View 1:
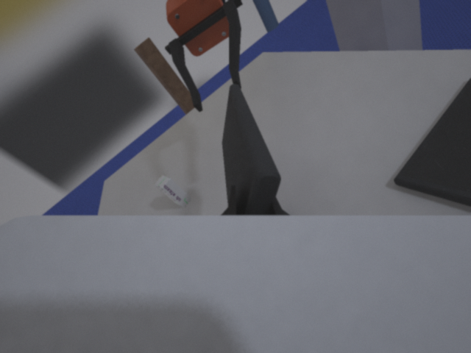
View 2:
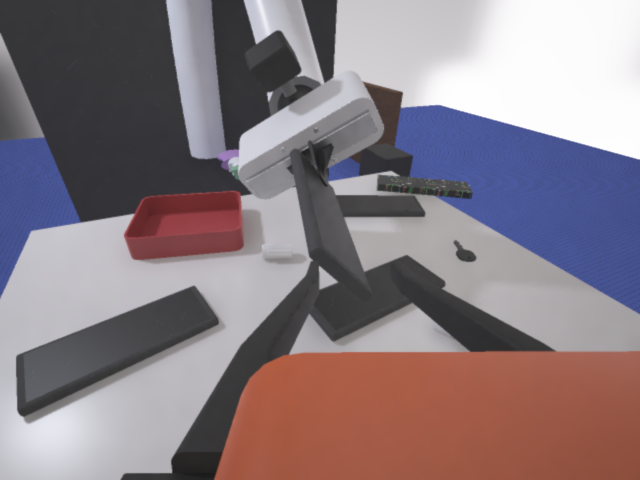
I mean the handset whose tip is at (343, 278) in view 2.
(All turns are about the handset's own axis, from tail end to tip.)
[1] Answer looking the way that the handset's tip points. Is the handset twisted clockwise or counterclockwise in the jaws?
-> clockwise

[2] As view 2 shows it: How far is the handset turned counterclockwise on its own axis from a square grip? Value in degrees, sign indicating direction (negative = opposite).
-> 9

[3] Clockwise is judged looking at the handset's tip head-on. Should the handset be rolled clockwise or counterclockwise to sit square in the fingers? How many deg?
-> 9° clockwise

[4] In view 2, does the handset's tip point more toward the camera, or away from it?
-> toward

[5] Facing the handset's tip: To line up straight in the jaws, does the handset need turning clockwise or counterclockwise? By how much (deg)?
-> 9° clockwise
